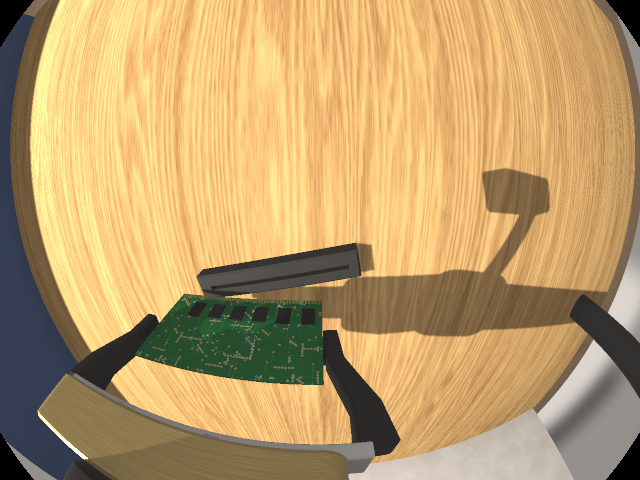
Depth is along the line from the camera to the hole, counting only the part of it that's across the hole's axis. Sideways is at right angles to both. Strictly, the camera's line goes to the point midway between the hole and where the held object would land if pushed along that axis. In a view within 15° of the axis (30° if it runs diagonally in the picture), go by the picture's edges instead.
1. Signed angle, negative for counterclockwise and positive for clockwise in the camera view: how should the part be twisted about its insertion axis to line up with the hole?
-11°
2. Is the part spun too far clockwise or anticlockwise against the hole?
clockwise
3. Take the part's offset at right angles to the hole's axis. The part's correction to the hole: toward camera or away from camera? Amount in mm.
Toward camera, 17 mm.
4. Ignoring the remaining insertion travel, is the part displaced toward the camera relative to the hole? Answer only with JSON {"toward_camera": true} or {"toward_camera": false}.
{"toward_camera": false}
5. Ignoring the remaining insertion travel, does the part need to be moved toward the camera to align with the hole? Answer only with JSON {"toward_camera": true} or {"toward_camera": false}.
{"toward_camera": true}
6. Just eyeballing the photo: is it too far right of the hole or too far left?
It's too far left.
